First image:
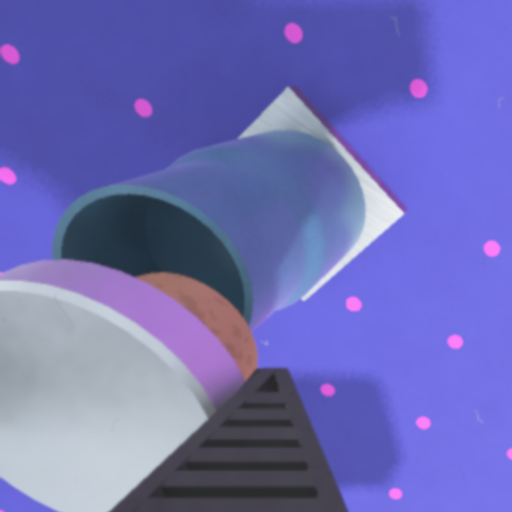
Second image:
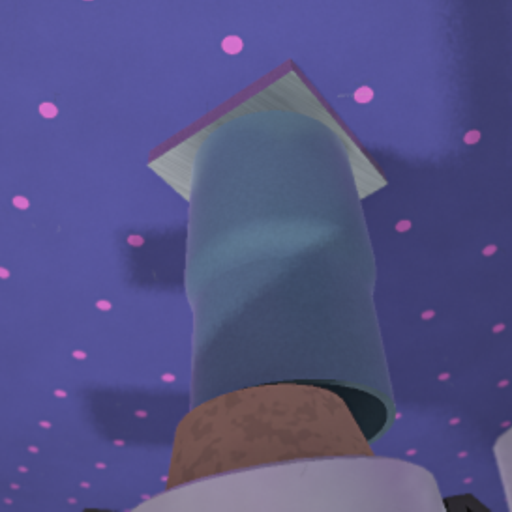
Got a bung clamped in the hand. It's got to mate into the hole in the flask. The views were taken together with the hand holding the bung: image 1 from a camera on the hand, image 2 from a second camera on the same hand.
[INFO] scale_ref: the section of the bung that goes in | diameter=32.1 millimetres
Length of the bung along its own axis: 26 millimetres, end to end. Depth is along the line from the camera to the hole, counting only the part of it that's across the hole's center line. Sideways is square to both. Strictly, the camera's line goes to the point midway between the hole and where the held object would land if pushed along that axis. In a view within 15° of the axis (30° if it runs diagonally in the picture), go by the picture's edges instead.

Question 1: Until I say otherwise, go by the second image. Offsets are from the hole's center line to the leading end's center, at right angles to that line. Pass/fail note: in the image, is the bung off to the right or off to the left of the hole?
Off to the left
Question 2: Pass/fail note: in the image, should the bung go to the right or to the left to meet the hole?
To the right
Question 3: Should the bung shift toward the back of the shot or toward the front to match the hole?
Toward the back
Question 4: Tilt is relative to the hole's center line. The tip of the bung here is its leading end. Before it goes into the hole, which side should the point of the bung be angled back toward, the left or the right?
It should be angled back toward the right.
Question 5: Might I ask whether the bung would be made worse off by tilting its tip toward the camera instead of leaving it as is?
No
